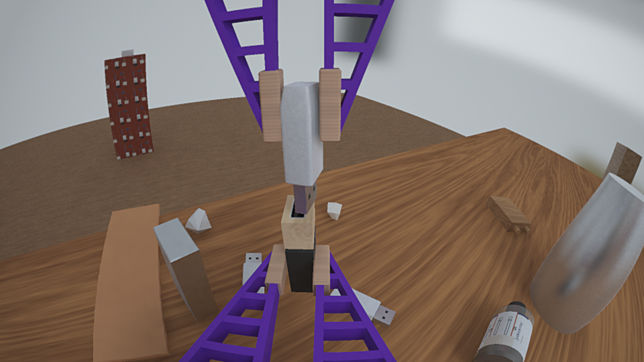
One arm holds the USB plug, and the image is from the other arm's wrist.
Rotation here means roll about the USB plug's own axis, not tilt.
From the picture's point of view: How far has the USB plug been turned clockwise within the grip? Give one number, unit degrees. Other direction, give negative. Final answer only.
14.9
